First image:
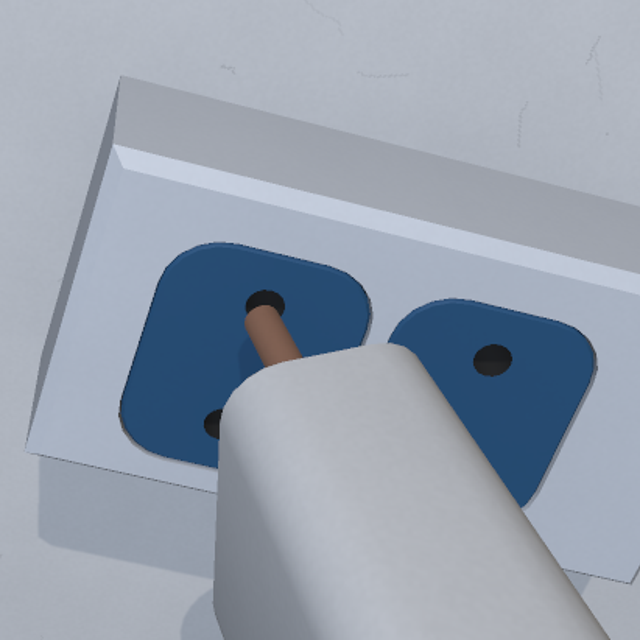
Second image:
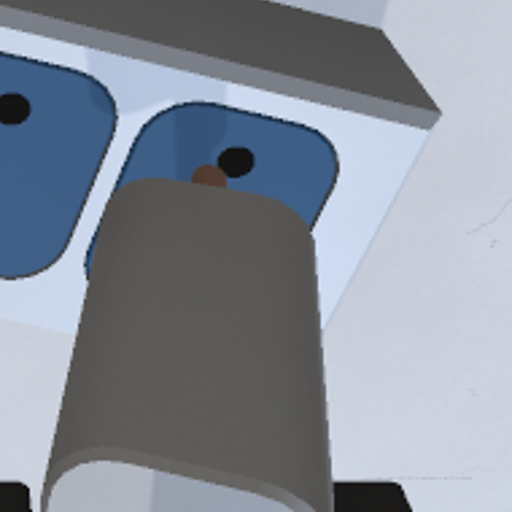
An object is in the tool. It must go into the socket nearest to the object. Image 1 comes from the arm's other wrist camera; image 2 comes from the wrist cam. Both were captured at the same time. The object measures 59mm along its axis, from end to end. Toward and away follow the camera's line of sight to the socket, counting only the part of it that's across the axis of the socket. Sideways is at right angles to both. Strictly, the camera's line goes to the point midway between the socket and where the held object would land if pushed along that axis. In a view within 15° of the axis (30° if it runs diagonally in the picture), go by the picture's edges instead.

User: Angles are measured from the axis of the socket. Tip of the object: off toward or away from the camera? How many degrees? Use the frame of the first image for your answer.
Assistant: Toward, 7°
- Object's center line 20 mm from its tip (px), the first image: [317, 499]
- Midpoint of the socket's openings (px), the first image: [243, 366]
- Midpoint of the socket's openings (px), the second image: [209, 218]
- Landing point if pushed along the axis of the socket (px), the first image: [254, 360]

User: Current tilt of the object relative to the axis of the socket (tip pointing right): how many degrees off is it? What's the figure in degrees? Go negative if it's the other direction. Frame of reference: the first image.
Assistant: -16

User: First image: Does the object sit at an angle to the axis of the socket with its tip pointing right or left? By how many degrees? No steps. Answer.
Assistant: 16° left
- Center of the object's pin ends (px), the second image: [203, 241]

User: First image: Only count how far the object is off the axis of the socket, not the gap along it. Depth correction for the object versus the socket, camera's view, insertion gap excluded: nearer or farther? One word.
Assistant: farther
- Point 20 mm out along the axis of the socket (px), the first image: [252, 479]
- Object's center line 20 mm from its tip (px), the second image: [195, 345]

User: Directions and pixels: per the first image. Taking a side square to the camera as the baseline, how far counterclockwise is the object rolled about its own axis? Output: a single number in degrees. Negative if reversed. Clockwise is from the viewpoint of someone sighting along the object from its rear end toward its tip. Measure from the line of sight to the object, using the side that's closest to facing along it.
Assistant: -22

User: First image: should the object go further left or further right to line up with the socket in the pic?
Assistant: further left

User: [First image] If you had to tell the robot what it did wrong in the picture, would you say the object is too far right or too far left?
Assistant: I'd say it's too far right.
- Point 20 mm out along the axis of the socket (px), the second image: [250, 335]
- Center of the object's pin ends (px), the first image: [256, 376]
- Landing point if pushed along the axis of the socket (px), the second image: [197, 224]

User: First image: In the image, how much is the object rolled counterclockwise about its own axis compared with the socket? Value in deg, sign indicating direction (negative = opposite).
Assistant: 16

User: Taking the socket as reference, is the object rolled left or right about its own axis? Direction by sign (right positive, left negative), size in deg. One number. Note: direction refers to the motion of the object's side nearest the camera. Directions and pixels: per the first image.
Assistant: -16

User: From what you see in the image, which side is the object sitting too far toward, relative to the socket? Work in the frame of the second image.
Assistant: The left

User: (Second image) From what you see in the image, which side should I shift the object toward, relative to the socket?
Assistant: The right

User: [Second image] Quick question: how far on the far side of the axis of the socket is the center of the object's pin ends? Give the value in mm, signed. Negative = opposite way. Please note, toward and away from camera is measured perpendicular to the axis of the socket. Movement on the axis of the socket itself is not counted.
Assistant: 0.4
